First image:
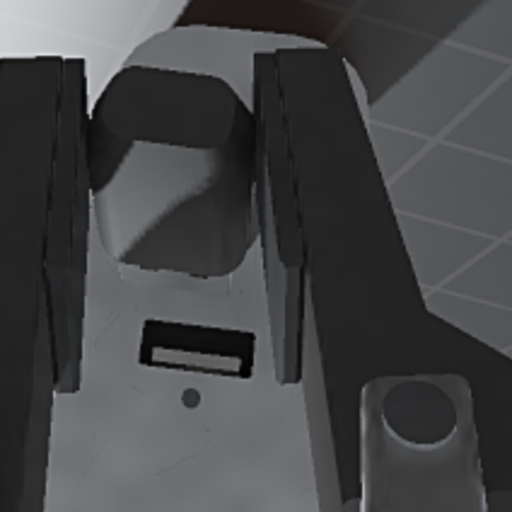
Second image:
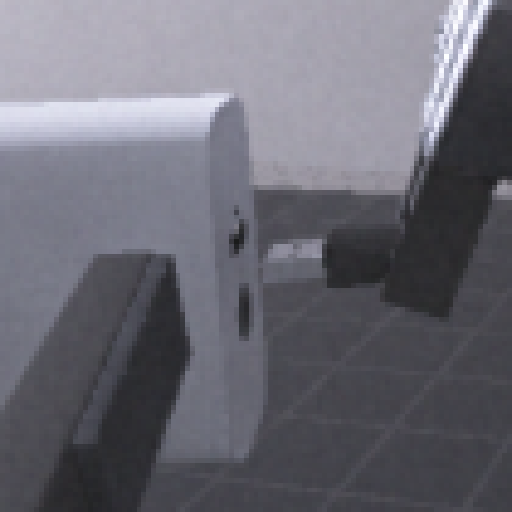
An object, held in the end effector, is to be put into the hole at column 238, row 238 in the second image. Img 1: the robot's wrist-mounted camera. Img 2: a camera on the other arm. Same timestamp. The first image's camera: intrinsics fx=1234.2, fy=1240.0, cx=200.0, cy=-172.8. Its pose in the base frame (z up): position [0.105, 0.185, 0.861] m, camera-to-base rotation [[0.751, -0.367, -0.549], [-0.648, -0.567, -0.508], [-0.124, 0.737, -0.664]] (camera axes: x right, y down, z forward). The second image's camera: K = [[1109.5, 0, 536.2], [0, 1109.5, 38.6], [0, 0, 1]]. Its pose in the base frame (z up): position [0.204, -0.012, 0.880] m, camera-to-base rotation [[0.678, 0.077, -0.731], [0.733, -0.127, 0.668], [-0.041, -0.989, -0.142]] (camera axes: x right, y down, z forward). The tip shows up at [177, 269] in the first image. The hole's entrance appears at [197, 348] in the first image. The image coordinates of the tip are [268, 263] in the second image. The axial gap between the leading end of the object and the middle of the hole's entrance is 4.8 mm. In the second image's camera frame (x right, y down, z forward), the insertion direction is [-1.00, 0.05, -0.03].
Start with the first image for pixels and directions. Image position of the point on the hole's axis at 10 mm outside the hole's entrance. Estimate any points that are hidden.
[197, 313]
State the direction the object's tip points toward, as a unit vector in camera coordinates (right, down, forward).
[0.01, 0.63, 0.77]
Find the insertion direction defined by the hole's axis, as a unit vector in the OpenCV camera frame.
[0.00, 0.67, 0.74]
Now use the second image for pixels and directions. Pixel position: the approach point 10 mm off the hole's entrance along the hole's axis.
[289, 235]
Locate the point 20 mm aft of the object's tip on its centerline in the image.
[369, 254]
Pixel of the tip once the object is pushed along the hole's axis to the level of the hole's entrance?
[244, 264]
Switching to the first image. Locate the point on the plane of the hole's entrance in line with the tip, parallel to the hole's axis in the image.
[178, 286]
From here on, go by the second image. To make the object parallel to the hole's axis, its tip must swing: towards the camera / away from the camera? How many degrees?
Towards, 1°
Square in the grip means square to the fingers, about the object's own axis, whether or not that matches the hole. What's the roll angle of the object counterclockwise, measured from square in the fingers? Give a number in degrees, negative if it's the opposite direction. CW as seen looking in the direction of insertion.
-11
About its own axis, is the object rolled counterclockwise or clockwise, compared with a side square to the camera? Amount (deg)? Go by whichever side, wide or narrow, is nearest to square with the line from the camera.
Unclear from this view: somewhere between 8° clockwise and 30° counterclockwise. A closer look or another angle would help.
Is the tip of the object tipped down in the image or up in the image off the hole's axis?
Down
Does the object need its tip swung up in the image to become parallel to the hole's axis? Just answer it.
Yes
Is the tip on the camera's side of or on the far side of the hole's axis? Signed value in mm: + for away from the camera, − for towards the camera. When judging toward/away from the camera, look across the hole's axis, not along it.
4.9
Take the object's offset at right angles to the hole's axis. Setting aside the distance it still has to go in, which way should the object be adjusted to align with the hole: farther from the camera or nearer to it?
Nearer
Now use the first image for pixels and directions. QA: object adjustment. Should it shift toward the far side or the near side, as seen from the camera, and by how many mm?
Near side, 6.9 mm
